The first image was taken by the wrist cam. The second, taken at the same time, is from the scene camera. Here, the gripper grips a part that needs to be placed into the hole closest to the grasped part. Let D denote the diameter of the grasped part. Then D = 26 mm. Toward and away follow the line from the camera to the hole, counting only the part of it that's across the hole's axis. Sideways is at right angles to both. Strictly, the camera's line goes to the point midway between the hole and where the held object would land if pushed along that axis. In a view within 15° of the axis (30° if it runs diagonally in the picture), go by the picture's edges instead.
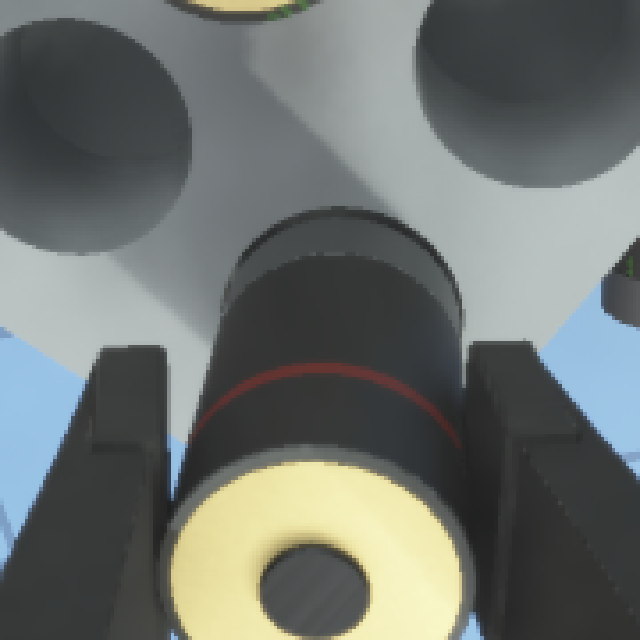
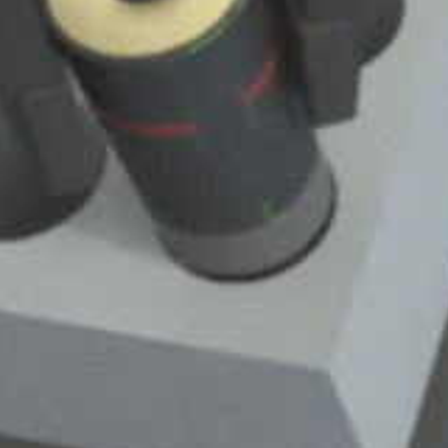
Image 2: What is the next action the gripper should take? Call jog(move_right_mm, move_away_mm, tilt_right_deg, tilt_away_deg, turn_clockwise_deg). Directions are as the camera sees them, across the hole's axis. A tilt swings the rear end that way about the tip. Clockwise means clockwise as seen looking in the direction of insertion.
jog(0.0, 0.0, 0, 0, 0)
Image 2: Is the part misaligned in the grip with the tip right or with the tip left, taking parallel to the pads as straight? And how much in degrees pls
Right, 8°
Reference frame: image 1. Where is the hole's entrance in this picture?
(342, 321)
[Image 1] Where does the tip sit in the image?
(341, 327)
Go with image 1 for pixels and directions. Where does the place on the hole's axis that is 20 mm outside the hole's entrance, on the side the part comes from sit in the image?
(334, 405)
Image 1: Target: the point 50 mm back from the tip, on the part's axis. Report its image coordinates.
(315, 588)
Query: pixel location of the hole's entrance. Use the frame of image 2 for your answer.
(246, 204)
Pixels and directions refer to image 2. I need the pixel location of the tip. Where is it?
(243, 197)
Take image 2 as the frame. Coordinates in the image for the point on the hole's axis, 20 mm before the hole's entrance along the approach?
(211, 126)
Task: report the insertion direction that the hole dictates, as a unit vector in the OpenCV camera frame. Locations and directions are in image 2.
[0.04, 0.48, 0.88]
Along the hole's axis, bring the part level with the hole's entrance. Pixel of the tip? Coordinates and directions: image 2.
(246, 204)
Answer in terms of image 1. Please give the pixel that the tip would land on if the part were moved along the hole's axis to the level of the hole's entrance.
(342, 320)
